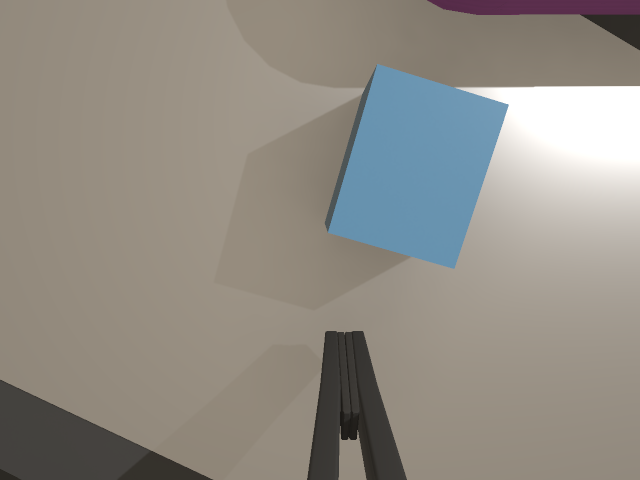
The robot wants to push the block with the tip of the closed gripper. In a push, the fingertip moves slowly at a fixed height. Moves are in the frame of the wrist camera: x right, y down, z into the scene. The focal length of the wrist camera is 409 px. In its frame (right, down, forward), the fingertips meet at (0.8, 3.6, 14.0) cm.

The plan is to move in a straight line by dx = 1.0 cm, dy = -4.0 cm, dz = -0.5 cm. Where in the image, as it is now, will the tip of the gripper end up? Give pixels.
(375, 226)

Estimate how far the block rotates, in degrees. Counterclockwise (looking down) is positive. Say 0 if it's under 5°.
0
